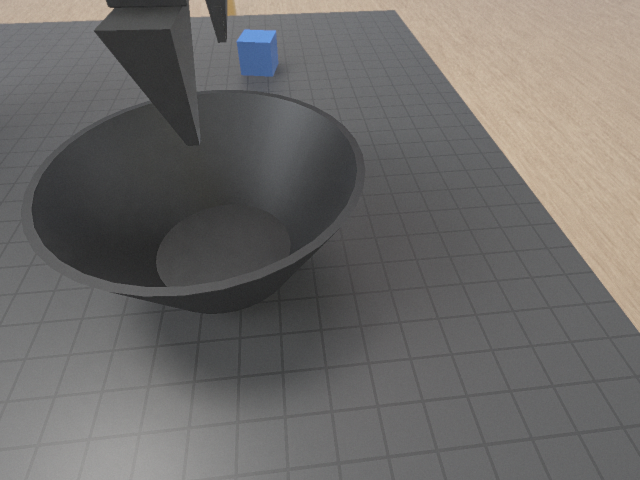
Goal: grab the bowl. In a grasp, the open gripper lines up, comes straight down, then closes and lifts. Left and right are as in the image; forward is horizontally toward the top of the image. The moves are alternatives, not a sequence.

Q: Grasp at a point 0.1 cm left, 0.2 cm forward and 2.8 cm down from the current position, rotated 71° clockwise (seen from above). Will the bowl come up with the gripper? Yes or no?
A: No

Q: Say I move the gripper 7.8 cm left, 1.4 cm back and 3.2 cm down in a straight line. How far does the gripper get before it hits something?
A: About 5.8 cm
